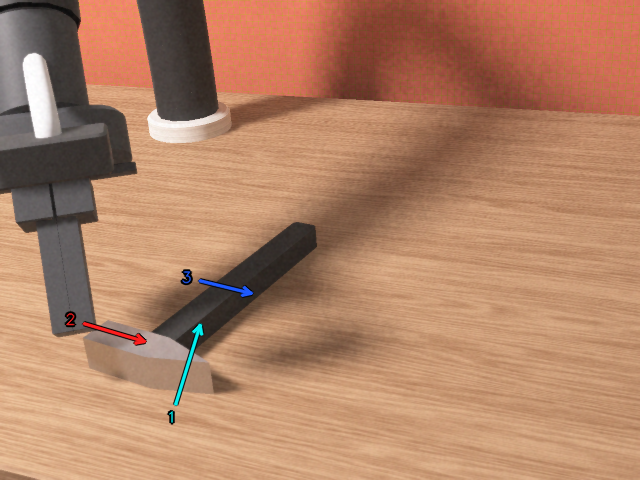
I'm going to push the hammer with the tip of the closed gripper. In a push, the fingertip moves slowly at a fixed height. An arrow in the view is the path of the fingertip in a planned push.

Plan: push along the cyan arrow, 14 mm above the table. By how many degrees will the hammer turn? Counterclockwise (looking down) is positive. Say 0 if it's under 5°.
72
